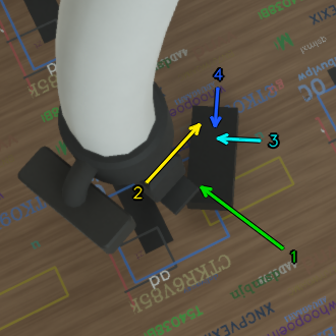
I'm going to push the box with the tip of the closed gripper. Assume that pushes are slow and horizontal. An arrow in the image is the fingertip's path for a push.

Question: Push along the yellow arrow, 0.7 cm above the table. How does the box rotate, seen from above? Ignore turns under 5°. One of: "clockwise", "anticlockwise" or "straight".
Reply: clockwise
